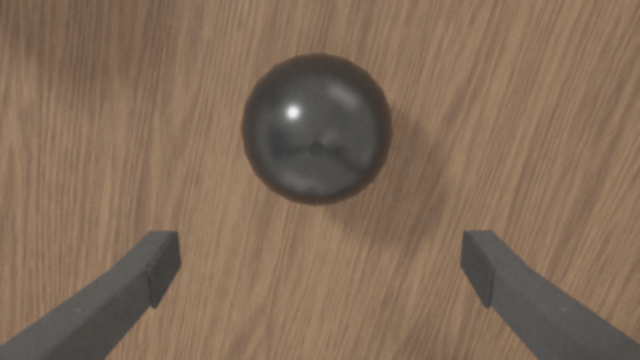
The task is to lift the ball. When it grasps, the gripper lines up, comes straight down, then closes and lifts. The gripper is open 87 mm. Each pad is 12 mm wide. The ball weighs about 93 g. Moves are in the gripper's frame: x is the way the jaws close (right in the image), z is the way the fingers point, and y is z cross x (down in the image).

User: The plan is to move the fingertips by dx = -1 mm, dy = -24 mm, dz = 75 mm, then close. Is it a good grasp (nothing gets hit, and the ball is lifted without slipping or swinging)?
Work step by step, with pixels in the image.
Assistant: Open fingertips: [221, 124] and [416, 123]
Their height above the table: 32 mm
Way in: clear.
The fingers overlap it by 35 mm from their tips.
Width at the pads: 66 mm
Once gripped, the pads press on it head-on.
Weight: about 93 g
Center of mass: [317, 130], 3 mm horizontally from the middle of where it's gripped
The pads can hold that.
Answer: Yes

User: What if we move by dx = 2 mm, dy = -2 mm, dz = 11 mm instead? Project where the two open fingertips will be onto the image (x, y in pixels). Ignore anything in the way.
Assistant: [193, 228] and [456, 227]
